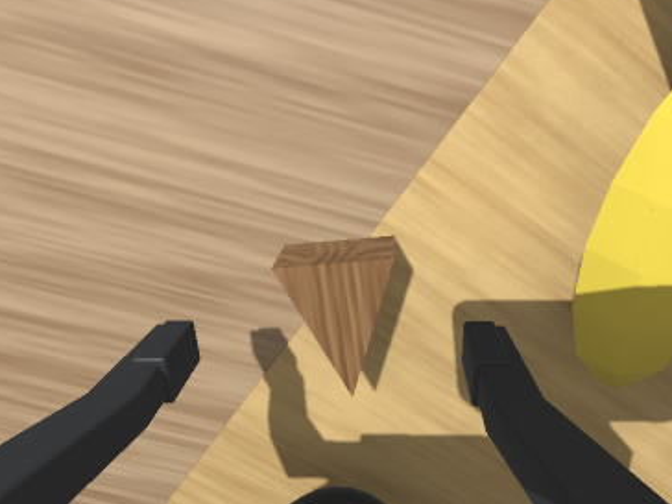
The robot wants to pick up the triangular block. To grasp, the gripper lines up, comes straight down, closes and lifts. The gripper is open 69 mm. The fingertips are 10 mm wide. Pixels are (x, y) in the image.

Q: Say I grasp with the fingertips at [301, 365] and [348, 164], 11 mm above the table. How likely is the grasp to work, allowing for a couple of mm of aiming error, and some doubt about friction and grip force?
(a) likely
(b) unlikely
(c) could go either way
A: c
